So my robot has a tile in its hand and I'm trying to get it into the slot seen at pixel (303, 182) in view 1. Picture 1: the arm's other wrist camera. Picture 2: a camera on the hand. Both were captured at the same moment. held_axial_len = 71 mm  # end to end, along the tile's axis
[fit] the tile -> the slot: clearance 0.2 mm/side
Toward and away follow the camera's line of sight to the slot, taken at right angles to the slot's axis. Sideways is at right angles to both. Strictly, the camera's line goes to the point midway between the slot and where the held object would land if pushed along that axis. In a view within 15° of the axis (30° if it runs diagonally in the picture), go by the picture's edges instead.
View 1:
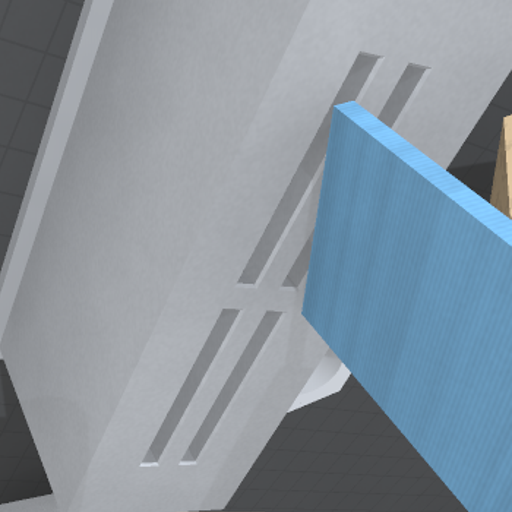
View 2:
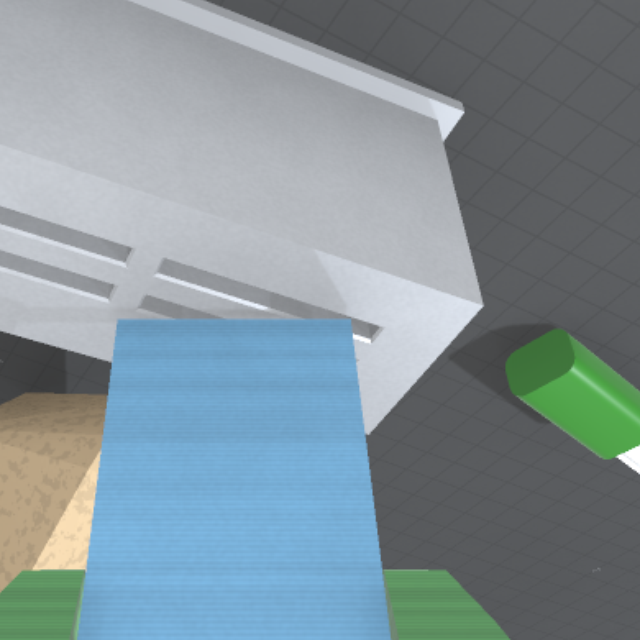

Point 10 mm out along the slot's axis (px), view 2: x=272, y=355
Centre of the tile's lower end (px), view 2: x=234, y=324
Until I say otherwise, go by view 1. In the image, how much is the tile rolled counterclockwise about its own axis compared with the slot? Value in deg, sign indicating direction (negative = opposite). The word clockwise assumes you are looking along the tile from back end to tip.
23
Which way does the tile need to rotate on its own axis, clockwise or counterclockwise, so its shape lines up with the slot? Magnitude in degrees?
Clockwise, 23°
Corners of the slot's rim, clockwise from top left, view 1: x=360, y=55, x=380, y=59, x=256, y=286, x=238, y=284
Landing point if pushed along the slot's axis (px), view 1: x=317, y=210
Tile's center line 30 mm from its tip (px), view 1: x=471, y=362
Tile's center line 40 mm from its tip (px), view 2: x=234, y=588
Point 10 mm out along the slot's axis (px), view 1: x=344, y=224
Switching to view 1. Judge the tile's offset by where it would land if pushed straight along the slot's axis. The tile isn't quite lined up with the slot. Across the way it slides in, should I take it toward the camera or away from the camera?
toward
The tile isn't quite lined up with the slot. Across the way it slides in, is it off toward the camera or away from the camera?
away
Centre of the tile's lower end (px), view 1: x=324, y=217
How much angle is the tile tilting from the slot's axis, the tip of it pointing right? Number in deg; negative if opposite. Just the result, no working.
-1
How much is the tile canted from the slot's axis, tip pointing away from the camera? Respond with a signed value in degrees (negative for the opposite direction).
1
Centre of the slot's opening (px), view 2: x=271, y=302
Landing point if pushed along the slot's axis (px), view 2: x=234, y=315
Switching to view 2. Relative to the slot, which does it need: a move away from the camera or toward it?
toward
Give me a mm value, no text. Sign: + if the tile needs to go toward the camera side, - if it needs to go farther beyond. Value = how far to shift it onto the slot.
2.9
